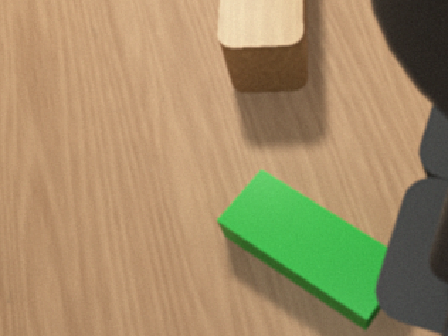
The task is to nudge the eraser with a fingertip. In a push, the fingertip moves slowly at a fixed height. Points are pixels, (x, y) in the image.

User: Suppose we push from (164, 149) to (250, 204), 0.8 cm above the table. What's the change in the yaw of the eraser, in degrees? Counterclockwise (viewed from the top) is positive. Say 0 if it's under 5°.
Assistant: 0
